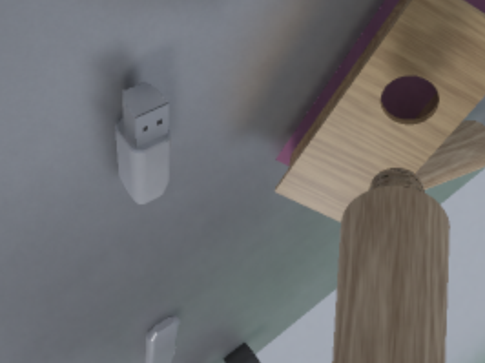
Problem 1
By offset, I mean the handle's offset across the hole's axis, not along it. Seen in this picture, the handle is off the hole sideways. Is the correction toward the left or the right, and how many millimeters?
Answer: Toward the right, 3.9 mm

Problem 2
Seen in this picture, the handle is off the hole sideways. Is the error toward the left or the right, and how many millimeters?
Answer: Toward the left, 3.9 mm

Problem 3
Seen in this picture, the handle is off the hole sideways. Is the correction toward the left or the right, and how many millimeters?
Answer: Toward the right, 3.9 mm

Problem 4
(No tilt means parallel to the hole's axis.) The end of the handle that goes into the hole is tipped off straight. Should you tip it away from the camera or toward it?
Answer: toward

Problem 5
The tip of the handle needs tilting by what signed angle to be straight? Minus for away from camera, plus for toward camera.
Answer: +4°

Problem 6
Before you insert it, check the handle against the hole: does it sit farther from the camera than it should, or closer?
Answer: Farther
